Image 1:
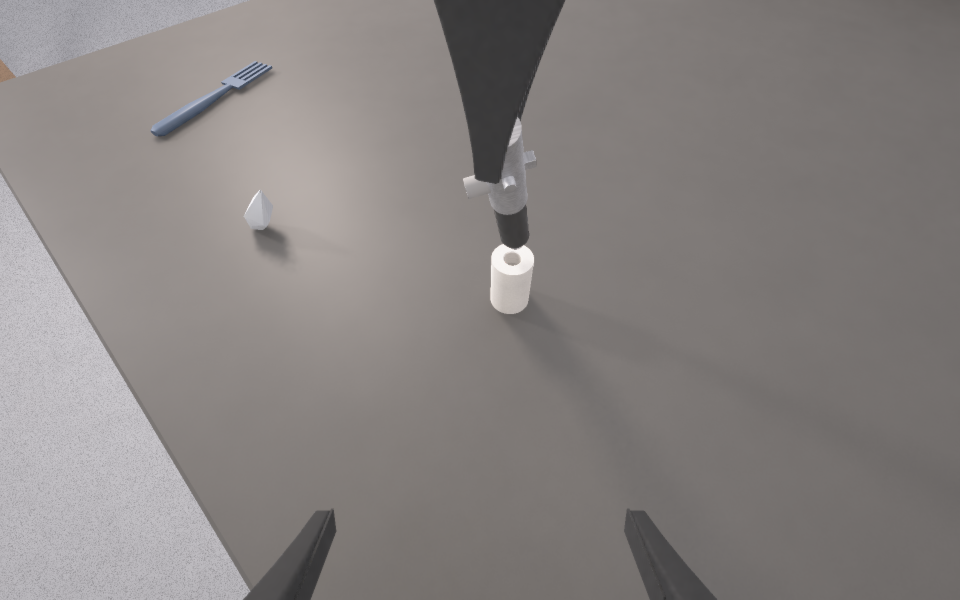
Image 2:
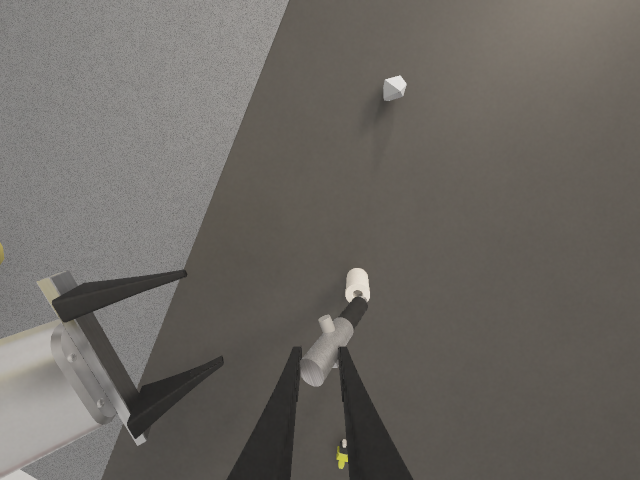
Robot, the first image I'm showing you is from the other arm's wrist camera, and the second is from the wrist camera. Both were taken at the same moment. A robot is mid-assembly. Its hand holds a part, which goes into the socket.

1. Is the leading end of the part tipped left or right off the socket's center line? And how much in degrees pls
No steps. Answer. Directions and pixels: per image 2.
Right, 19.1 degrees
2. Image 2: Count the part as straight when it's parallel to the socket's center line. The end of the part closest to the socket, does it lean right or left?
It leans right.
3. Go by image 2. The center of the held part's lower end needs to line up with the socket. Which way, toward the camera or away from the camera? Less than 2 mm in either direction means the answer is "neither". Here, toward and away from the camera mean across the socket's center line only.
neither
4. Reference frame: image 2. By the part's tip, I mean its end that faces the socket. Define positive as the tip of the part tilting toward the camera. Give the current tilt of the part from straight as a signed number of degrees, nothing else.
-5.4
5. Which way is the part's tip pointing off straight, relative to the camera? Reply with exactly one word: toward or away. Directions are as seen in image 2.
away
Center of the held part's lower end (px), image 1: (515, 242)
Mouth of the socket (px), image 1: (512, 258)
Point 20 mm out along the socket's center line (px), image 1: (515, 227)
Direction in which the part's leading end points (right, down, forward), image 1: [0.14, 0.31, 0.94]
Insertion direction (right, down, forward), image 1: [0.01, 0.59, 0.81]
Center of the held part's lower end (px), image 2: (362, 300)
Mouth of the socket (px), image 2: (357, 294)
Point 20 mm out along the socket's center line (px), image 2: (357, 309)
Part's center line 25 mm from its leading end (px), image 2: (351, 315)
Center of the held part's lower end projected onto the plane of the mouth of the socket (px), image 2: (362, 295)
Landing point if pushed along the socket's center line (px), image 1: (515, 252)
